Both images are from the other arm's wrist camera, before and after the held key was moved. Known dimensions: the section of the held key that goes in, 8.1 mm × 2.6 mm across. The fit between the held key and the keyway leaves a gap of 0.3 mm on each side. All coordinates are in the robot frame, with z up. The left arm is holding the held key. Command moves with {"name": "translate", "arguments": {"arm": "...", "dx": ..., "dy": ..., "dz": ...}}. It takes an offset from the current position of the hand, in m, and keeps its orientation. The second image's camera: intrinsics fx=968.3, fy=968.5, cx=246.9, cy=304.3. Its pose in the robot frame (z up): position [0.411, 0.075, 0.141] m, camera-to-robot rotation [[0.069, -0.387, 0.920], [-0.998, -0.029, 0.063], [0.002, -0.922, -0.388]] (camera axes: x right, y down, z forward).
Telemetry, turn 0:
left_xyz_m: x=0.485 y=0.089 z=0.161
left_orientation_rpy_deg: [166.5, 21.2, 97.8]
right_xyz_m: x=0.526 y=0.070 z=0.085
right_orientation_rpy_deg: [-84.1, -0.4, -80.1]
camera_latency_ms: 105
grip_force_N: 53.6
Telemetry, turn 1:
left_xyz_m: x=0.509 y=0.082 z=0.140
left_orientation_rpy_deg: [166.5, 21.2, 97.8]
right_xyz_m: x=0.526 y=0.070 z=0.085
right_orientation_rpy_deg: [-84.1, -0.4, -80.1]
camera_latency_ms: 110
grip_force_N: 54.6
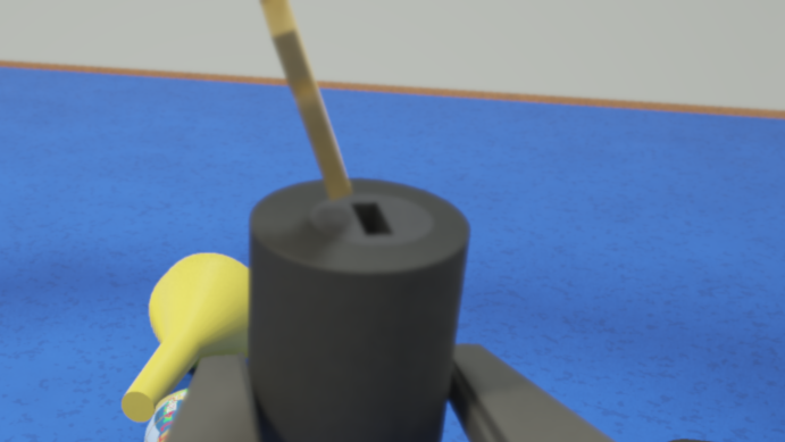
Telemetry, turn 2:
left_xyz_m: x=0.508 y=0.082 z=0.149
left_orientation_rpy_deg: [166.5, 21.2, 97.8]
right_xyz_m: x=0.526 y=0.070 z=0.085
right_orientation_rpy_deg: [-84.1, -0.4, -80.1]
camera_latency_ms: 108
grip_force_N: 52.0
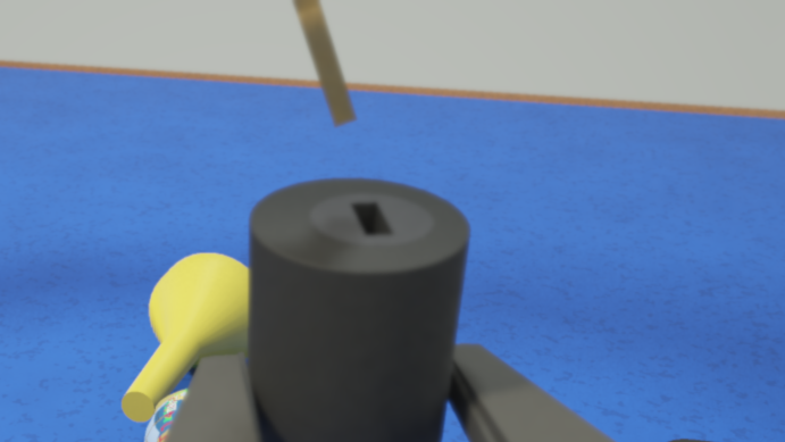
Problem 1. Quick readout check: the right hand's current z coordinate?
0.085

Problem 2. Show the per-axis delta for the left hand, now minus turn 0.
x=0.023 y=-0.007 z=-0.012
